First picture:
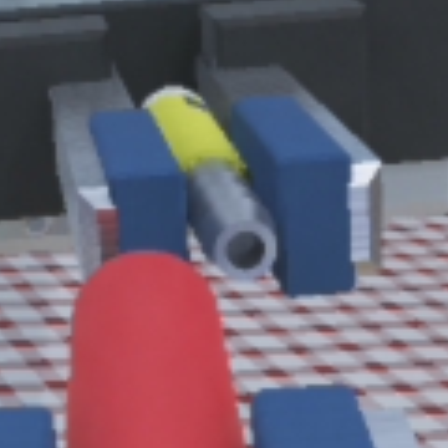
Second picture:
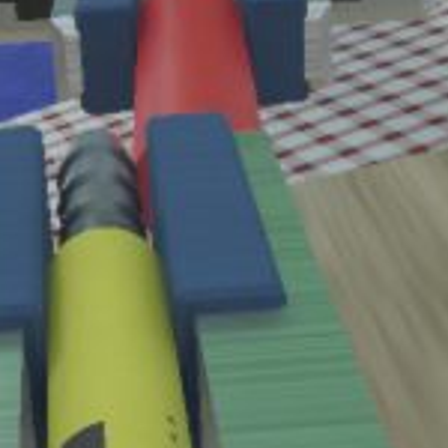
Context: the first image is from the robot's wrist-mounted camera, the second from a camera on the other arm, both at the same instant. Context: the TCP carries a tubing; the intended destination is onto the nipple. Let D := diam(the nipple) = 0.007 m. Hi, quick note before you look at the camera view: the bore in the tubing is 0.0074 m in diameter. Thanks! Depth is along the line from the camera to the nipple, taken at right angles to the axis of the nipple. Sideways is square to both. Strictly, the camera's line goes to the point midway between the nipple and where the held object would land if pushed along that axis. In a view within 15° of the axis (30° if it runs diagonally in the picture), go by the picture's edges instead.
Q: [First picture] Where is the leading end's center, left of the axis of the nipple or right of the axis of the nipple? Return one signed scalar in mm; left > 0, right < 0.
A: 10

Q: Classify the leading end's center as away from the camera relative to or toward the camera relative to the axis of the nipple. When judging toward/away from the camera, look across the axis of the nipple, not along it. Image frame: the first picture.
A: away

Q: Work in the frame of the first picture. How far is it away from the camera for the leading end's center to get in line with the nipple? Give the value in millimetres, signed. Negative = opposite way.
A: -2

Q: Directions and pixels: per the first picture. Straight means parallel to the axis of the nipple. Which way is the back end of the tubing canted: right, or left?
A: It's canted left.

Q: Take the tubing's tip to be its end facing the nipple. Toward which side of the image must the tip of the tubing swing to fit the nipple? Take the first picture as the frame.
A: Left
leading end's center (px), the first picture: [145, 321]
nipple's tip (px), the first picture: [245, 250]
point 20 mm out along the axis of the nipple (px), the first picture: [284, 317]
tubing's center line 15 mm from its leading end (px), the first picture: [149, 382]
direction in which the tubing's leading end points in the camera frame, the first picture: [-0.01, -0.39, 0.92]
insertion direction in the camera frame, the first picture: [-0.08, -0.36, 0.93]
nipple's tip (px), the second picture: [95, 156]
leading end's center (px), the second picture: [201, 190]
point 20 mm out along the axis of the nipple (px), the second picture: [89, 80]
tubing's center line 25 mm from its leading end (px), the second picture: [194, 99]
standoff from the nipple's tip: 2 mm
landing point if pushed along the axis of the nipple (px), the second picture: [203, 198]
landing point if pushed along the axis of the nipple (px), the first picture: [143, 314]

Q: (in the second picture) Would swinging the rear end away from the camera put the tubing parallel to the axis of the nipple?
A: no
